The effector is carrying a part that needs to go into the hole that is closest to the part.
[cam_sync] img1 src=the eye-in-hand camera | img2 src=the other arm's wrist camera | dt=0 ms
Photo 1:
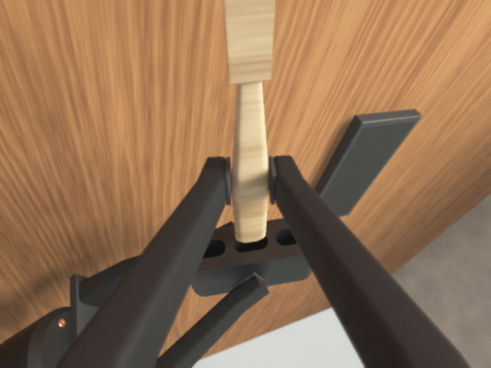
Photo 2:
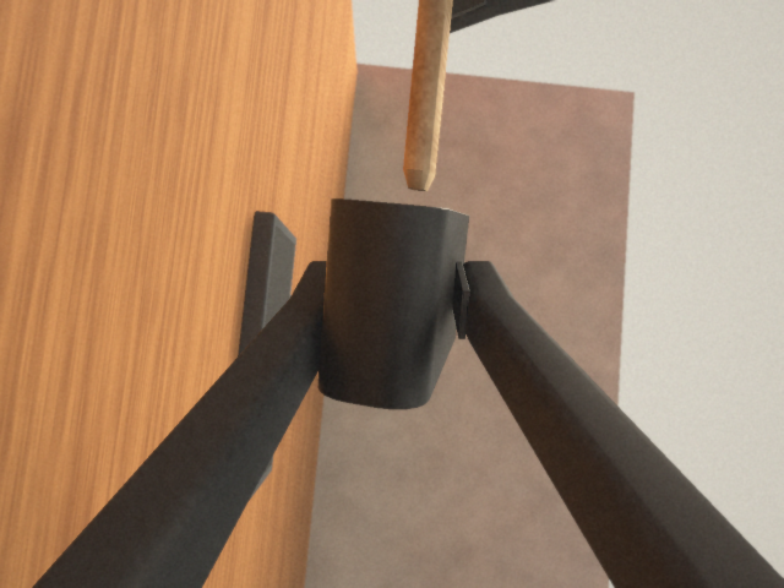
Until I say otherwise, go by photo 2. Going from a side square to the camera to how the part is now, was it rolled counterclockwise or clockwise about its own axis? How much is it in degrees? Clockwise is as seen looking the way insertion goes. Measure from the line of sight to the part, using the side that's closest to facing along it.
10° clockwise

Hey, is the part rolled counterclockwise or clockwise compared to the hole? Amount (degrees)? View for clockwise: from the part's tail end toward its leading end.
0°

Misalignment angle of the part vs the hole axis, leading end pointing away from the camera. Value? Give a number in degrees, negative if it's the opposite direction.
0

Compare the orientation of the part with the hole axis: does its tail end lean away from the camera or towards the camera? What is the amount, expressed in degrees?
0°

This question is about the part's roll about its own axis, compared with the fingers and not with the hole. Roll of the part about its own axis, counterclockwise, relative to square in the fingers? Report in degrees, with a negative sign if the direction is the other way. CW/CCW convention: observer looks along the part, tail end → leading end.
8
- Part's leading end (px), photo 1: (250, 238)
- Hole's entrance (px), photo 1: (250, 242)
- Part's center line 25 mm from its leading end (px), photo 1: (250, 211)
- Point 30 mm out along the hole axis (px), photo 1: (250, 211)
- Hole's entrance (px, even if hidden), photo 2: (415, 208)
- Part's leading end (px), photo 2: (417, 189)
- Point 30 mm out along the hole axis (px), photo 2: (428, 78)
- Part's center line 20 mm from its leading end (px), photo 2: (426, 103)
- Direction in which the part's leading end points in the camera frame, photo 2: [-0.09, 0.98, 0.15]
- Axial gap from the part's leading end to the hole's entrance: 5 mm
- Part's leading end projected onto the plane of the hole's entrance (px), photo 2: (416, 208)
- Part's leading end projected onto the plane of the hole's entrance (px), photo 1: (250, 242)
